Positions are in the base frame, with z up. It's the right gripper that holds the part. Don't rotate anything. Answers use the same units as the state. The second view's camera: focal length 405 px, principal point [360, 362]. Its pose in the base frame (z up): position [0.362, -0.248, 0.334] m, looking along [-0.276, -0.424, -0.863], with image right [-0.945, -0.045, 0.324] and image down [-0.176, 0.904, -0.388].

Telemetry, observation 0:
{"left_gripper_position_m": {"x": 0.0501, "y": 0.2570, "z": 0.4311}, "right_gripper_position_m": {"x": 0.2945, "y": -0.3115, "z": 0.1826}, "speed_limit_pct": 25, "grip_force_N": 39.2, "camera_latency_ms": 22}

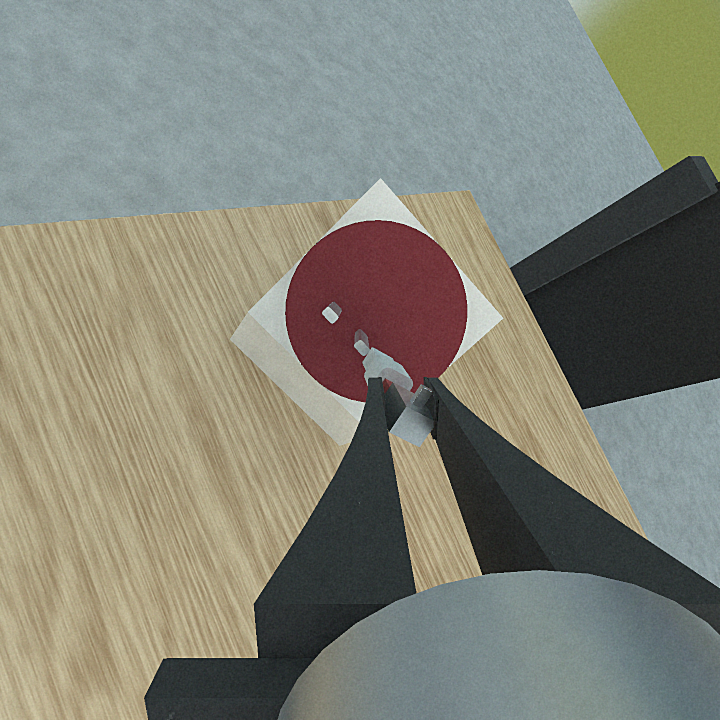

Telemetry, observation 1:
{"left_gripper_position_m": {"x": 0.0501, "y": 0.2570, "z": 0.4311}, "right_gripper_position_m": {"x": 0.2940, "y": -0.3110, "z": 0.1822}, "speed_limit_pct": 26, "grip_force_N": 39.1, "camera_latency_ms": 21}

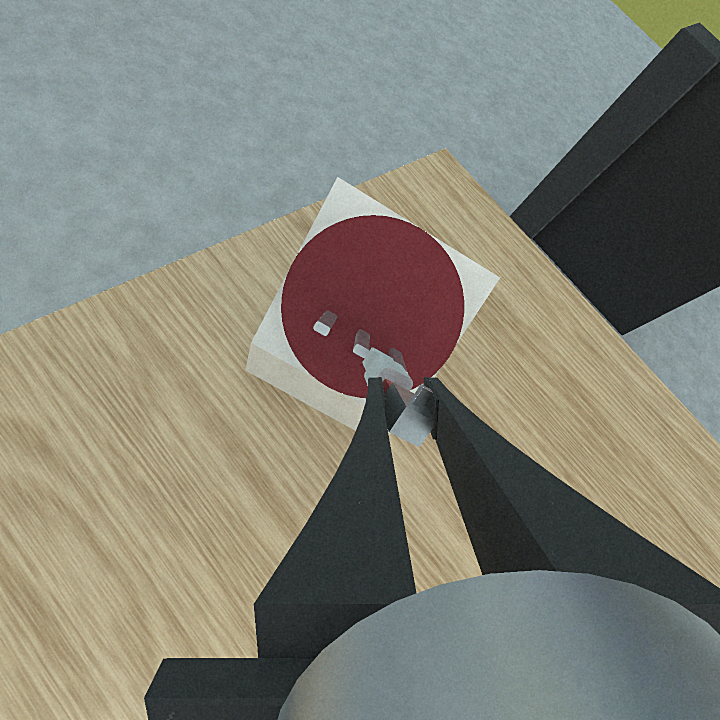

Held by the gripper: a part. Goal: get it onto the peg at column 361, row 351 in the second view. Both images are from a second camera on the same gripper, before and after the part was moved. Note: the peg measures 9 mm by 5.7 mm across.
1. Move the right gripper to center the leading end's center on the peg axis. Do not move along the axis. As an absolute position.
{"x": 0.3031, "y": -0.3123, "z": 0.1802}
